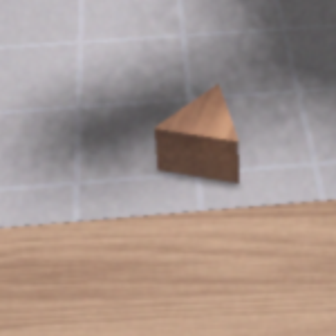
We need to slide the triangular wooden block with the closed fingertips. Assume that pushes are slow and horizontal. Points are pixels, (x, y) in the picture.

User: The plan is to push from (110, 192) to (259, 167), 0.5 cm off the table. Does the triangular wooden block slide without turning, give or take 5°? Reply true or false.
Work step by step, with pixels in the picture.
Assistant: In the picture, it goes mostly right.
The center of mass is at (204, 138). Projected to the push's height, it's at (205, 148).
The push's line passes below the center of mass.
Pushing right, below the center of mass, turns it counterclockwise.
Answer: false
